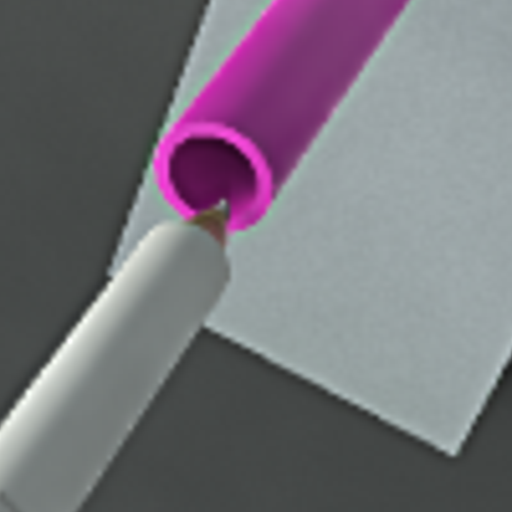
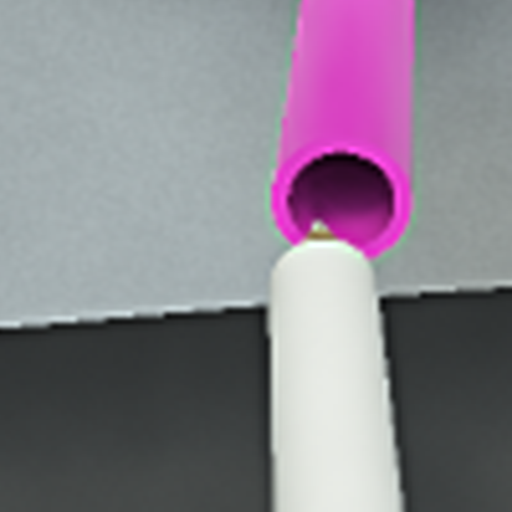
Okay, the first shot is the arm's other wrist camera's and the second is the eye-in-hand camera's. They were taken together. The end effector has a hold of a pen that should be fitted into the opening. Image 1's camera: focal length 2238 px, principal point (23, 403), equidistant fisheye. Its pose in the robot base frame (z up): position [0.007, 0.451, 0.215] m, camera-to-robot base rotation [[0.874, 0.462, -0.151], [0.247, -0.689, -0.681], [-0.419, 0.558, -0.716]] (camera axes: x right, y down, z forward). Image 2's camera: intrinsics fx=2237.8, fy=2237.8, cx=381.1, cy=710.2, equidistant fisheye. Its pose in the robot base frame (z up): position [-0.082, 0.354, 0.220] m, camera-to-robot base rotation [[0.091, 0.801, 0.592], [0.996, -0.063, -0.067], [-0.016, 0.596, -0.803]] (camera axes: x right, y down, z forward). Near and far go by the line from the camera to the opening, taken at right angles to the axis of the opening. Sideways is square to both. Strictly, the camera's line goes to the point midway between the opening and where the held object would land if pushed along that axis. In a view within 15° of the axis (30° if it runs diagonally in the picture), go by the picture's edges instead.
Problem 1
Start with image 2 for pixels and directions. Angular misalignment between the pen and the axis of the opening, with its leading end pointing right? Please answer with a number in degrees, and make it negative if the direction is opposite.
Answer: -4
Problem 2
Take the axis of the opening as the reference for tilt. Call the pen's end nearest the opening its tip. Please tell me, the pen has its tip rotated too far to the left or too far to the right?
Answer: Too far to the left.
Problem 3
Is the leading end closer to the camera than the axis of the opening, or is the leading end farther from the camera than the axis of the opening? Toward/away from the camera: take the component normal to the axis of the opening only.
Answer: farther
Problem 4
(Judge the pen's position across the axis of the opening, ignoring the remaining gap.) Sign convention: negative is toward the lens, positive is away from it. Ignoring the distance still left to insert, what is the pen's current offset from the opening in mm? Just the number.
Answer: 2
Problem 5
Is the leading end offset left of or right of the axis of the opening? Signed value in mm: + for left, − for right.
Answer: 2
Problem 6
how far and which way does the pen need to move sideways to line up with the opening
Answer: 2 mm right
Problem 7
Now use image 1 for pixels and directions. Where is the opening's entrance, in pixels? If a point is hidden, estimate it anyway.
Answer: (212, 177)
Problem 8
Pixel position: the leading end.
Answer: (225, 206)
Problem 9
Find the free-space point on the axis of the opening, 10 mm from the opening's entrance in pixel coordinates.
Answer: (168, 238)
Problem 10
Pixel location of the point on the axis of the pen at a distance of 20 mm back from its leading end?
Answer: (142, 323)
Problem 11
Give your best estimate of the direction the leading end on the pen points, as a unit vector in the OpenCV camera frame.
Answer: [0.39, -0.52, 0.76]
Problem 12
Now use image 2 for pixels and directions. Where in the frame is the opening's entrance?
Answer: (341, 201)
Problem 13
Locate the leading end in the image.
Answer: (318, 227)
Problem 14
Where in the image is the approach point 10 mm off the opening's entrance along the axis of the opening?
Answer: (336, 257)
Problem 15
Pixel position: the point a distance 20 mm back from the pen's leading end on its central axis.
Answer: (327, 351)
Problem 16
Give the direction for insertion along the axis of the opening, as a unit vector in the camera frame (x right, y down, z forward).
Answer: [0.02, -0.60, 0.80]
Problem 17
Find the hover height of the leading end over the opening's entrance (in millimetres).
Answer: 0
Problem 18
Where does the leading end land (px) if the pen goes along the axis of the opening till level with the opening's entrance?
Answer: (318, 226)
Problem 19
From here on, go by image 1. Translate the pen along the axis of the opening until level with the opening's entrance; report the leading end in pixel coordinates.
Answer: (226, 205)
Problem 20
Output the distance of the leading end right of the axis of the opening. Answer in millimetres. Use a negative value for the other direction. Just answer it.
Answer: 2
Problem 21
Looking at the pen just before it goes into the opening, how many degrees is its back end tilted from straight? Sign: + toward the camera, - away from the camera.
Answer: +4°
